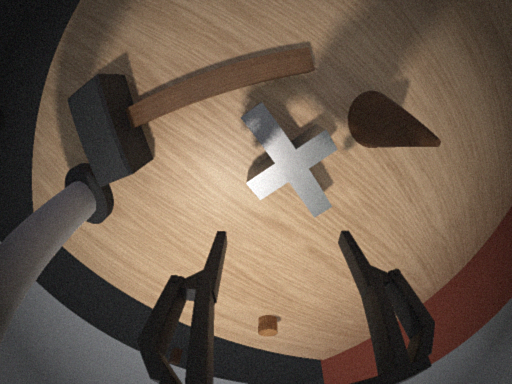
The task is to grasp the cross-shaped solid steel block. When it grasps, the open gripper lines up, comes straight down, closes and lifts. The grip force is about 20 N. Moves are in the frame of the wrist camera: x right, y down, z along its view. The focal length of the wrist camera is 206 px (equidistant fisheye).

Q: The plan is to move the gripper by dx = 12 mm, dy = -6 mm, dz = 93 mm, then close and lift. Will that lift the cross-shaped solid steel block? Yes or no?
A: No

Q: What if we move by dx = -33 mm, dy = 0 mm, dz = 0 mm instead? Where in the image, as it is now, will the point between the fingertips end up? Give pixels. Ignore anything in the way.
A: (235, 238)

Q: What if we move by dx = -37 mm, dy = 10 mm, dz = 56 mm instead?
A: (237, 235)
